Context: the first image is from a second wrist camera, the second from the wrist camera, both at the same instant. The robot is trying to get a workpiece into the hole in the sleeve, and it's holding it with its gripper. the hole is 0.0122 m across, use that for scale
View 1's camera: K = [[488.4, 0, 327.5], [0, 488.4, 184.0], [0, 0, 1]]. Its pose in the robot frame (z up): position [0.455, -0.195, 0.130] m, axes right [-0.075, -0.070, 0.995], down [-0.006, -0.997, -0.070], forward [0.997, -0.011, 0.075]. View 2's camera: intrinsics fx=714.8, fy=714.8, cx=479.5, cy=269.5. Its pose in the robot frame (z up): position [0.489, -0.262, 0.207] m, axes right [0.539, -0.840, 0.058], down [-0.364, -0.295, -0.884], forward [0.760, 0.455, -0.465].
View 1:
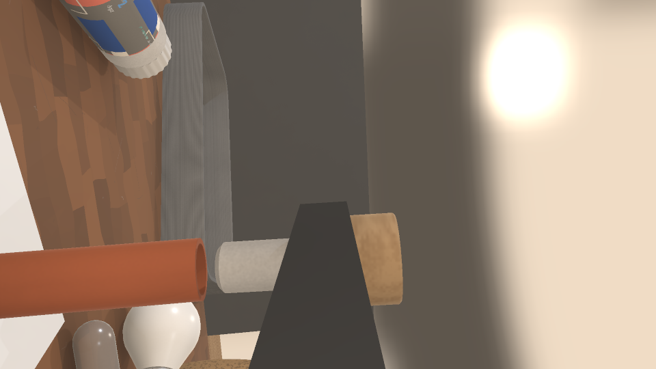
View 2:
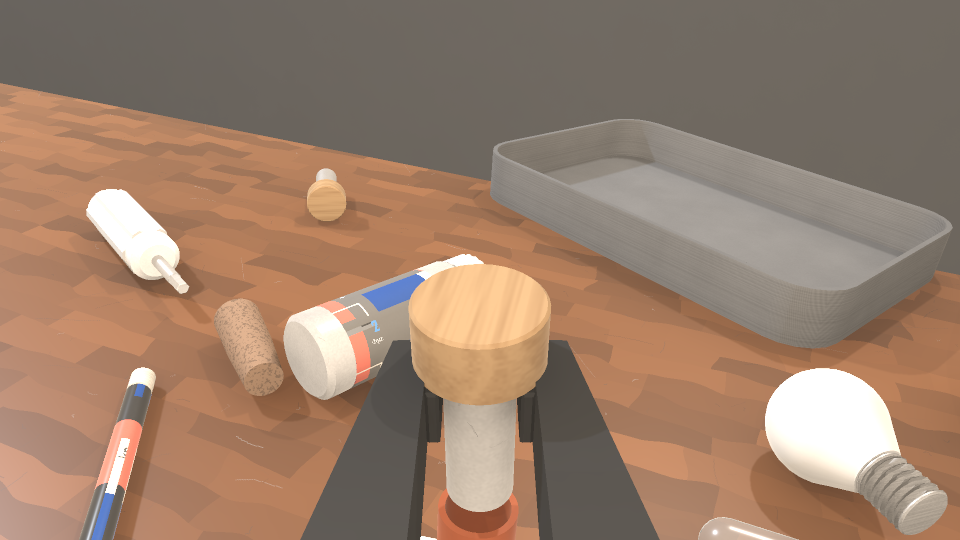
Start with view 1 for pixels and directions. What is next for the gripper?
Tilt the workpiece's back end 7° away from the camera, pivoting on its tip. Then guide it straight in.
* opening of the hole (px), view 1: [201, 269]
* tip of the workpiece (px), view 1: [220, 267]
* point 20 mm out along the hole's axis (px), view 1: [286, 262]
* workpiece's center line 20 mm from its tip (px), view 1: [304, 263]
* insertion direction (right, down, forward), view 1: [-0.99, 0.07, -0.07]
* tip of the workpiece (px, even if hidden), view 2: [479, 488]
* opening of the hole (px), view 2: [478, 506]
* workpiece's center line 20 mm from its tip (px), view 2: [479, 408]
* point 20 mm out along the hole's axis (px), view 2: [485, 420]
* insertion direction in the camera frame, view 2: [-0.06, 0.88, 0.46]
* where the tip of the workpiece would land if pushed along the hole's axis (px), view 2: [478, 506]
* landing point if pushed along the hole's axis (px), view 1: [201, 269]
